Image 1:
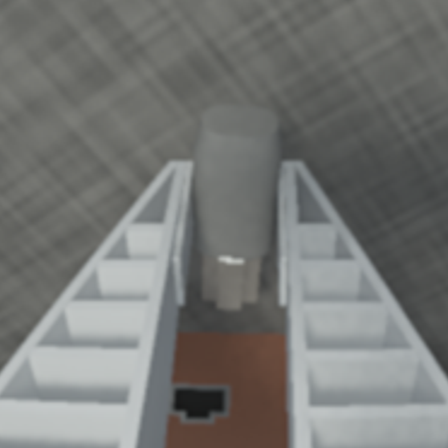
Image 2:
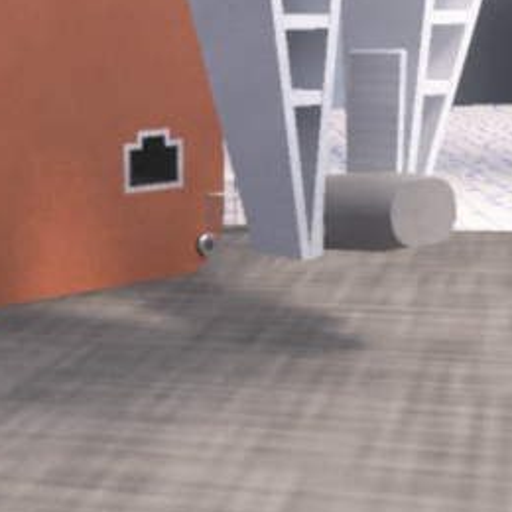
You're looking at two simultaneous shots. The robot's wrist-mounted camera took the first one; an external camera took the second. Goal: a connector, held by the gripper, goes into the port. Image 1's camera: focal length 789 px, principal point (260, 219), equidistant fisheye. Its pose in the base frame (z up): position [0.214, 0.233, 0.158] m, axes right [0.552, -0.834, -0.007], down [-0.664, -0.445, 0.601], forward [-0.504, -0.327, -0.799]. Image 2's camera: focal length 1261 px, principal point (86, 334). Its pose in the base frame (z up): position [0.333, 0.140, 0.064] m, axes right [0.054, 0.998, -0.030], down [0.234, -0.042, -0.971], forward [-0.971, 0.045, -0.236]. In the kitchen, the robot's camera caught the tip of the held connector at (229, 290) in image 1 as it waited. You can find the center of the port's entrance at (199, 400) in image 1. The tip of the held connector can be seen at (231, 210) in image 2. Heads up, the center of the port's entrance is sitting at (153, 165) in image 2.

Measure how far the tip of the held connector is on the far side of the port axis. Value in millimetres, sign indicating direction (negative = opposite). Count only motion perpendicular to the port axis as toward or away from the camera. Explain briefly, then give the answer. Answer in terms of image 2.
Image 2: tip at (231, 210), port at (153, 165)
Image 1: tip at (229, 290), port at (199, 400)
Let g be the gap along the axis, d the offset away from image 2's camera, and s the offset downward in image 2
s ≈ 6.4 mm
In image 2 it looks 14.3 mm out along the axis: 0.63 g + 0.78 d - 0.02 s = 14.3
In image 1 it looks 7.8 mm across the axis (right is positive): -0.96 d + 0.29 s = 7.8
Solving: g = 30.6 mm, d = -6.2 mm
=> -6.2
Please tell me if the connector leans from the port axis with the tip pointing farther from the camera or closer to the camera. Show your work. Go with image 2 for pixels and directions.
If it were straight, the connector would be seen about 42° from end-on
It's seen about 39° from end-on
Its rear end leans 42 - 39 = 3° closer to the camera, so its tip points farther from the camera
=> Farther
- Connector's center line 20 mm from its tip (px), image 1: (233, 222)
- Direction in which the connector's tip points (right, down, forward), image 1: [-0.07, 0.74, 0.67]
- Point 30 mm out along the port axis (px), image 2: (258, 177)
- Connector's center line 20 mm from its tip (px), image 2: (309, 211)
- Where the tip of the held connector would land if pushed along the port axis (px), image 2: (124, 195)
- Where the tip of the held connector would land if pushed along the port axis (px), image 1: (230, 385)
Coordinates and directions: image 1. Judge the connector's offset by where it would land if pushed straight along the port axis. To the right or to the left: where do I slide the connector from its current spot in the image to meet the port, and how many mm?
To the left, 7.7 mm
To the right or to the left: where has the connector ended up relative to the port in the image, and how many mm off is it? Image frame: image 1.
To the right, 7.7 mm
